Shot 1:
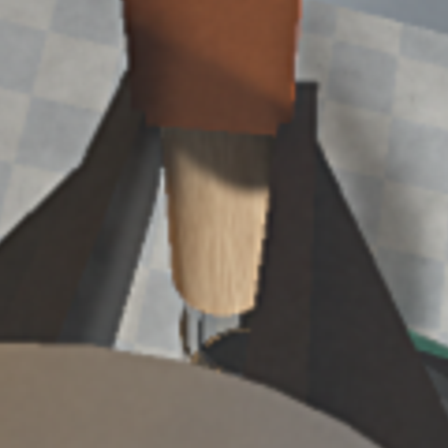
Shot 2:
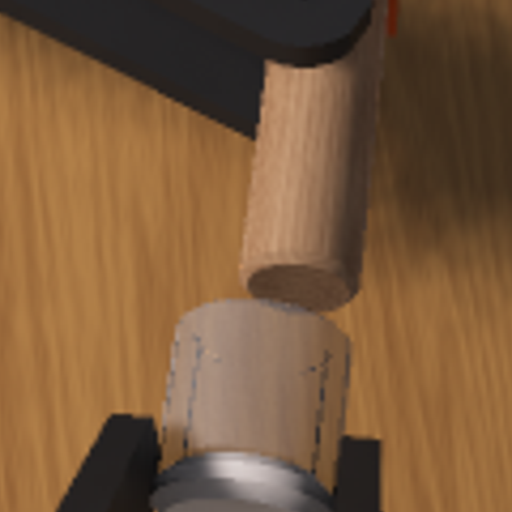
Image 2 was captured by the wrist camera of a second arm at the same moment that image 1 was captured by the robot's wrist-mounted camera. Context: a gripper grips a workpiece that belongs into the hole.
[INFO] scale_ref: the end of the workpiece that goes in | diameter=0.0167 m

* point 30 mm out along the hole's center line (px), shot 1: (250, 227)
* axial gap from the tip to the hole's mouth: 10 mm
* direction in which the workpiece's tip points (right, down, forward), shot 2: [-0.10, 0.93, -0.36]
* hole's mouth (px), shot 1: (248, 325)
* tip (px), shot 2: (298, 290)
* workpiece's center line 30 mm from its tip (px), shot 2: (319, 106)
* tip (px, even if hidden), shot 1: (222, 274)
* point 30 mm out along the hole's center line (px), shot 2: (288, 146)
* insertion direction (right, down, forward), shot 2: [-0.10, 0.93, -0.36]
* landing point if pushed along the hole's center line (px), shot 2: (290, 358)
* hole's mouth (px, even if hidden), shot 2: (264, 340)
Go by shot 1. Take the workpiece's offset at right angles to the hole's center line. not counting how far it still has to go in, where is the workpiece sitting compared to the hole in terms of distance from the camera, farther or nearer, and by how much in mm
farther, 4 mm
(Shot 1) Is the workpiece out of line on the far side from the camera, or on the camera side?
On the far side from the camera, 4 mm.
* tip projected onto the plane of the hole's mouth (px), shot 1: (222, 305)
